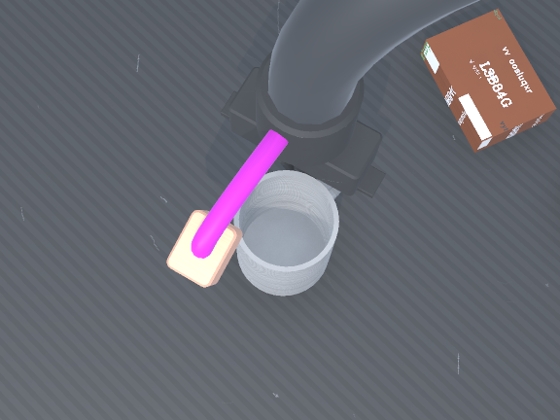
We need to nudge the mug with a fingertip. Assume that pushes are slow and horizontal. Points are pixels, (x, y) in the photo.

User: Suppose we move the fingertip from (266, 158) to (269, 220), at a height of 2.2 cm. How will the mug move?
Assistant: It slides, and turns counterclockwise by about 20° (seen from above).
